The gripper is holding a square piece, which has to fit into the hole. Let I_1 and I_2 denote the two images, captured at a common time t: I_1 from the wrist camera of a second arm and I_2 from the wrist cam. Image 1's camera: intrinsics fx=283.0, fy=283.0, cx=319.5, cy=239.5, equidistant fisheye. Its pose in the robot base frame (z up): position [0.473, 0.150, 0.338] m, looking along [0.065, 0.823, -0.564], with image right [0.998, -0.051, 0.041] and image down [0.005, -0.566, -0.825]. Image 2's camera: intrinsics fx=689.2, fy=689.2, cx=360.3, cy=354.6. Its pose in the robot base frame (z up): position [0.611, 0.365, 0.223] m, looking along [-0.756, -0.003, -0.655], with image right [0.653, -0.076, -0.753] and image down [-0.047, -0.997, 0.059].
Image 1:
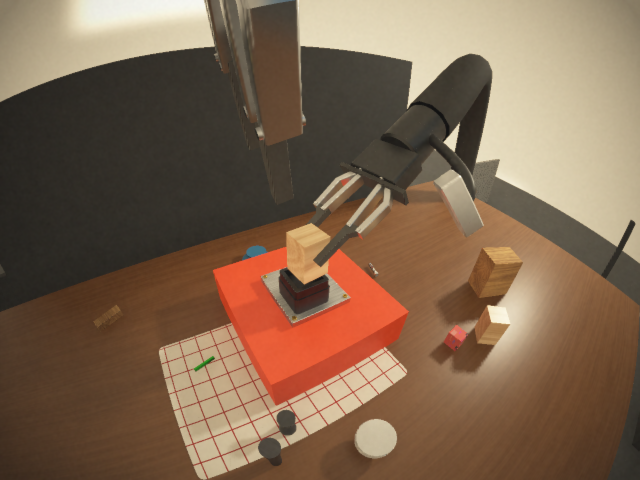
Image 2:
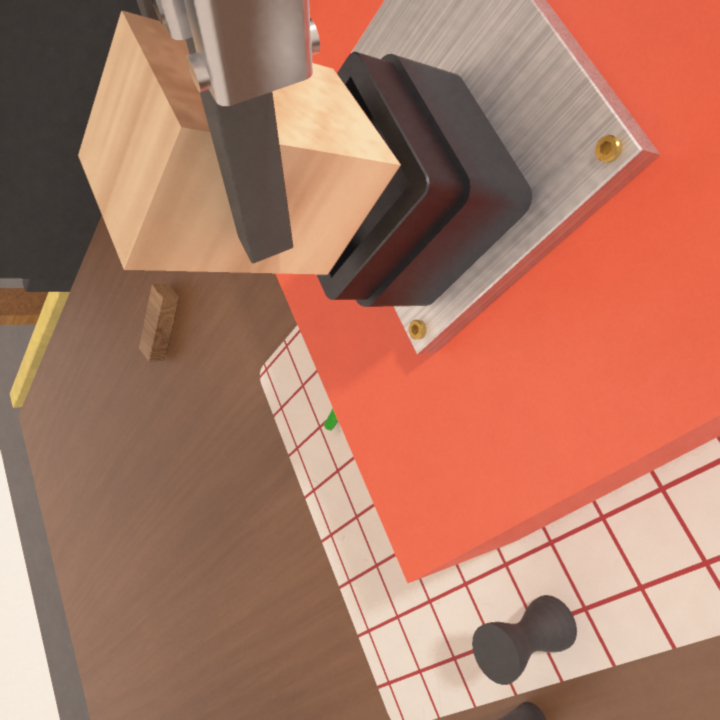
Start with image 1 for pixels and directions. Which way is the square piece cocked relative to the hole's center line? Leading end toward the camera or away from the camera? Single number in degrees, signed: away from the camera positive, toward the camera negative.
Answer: 0
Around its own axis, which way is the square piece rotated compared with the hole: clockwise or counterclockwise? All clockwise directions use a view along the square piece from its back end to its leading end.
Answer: Counterclockwise
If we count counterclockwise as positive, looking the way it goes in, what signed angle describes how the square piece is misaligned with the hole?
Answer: 6°
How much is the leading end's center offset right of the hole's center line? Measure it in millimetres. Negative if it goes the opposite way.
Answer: +4
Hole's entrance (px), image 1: (303, 274)
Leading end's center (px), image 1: (307, 270)
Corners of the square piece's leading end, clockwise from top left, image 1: (287, 268), (310, 258), (327, 272), (304, 284)
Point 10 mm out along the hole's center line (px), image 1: (303, 268)
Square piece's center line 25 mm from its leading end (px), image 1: (307, 254)
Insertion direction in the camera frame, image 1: [-0.04, 0.82, 0.56]
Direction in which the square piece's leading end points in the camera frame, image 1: [-0.04, 0.83, 0.56]
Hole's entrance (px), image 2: (340, 180)
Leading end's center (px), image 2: (330, 173)
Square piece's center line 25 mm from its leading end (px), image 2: (242, 160)
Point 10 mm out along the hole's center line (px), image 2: (309, 175)
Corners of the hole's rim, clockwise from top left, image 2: (350, 75), (410, 184), (331, 278), (284, 176)
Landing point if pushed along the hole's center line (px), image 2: (351, 176)
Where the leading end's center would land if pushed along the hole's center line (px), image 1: (307, 274)
